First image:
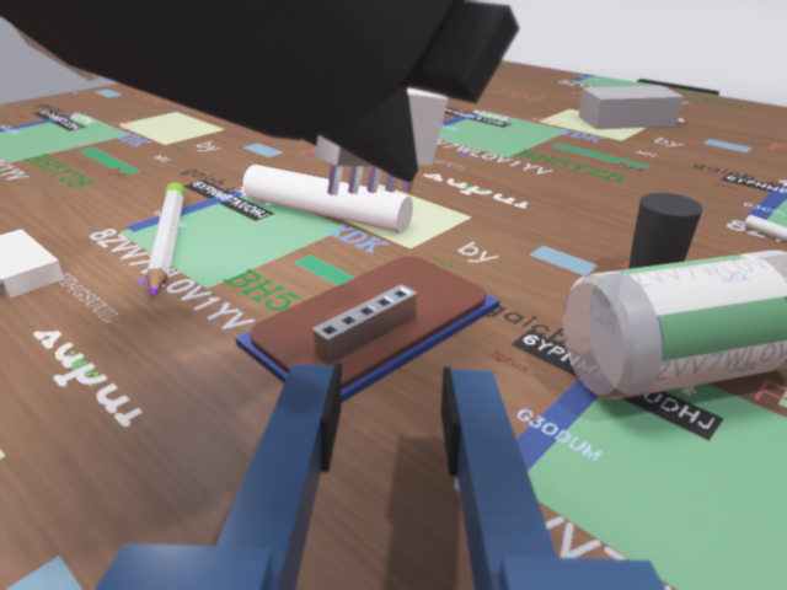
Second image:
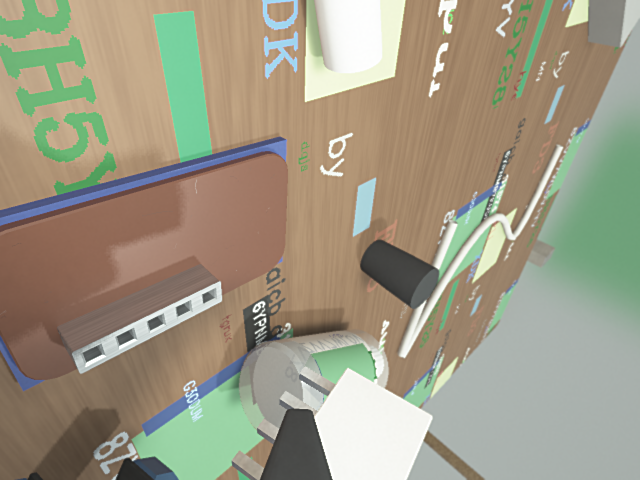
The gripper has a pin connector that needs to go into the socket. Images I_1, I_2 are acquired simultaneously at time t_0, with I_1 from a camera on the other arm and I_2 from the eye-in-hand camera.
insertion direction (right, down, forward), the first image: [0.00, 0.85, 0.53]
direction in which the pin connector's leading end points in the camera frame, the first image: [-0.21, 0.90, 0.38]
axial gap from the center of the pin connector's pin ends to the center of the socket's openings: 4.09 cm
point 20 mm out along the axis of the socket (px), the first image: [365, 257]
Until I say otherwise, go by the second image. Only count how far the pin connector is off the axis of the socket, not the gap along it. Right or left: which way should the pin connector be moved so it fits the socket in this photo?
left
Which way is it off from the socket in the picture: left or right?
Right
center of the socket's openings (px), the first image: [367, 309]
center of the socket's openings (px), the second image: [156, 323]
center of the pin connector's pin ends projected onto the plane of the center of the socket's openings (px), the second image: [167, 317]
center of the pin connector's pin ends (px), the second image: [260, 425]
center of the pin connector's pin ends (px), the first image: [371, 192]
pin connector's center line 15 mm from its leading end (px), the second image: [320, 466]
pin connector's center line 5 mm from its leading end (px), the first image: [374, 176]
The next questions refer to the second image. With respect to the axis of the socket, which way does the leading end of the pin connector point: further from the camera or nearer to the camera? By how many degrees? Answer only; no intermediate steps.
nearer, 6°
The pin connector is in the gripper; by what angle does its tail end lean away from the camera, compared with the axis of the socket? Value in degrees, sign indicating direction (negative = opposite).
+6
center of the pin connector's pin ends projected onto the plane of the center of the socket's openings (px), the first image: [373, 306]
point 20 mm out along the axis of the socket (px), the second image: [196, 371]
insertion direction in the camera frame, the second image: [-0.69, -0.46, 0.55]
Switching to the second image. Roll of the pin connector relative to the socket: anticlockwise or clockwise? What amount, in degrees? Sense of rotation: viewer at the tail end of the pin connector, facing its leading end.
anticlockwise, 2°
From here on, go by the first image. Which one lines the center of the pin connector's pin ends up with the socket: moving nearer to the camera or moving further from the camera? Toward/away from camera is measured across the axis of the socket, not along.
nearer
